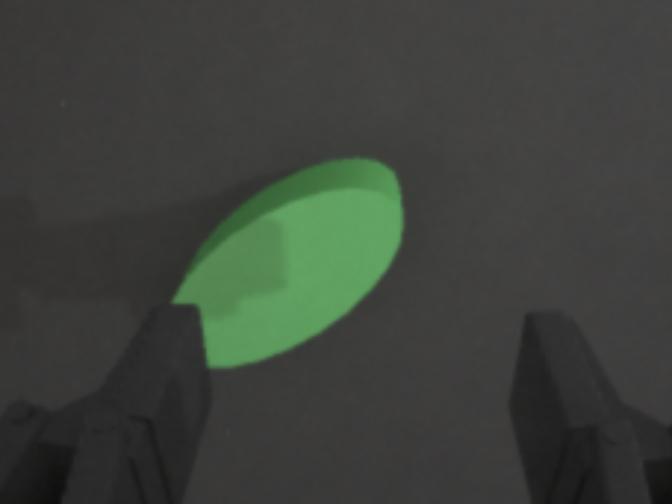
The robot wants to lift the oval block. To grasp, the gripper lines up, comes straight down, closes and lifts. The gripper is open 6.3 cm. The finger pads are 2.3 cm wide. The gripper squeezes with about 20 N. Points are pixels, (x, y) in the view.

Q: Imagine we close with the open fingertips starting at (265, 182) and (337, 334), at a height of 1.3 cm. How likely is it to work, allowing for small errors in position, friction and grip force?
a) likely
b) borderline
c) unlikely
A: a
